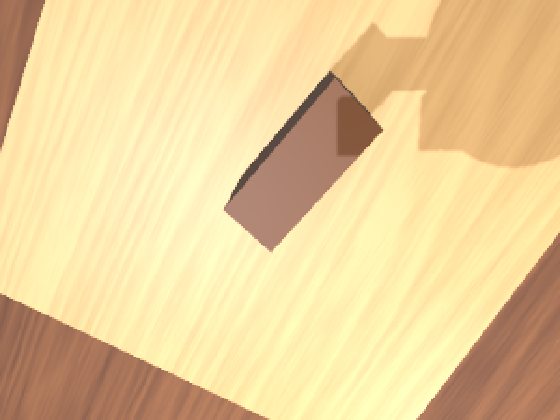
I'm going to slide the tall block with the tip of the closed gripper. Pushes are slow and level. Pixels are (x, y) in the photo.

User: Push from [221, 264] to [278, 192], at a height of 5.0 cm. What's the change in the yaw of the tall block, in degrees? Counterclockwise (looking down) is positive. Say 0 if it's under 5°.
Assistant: 0
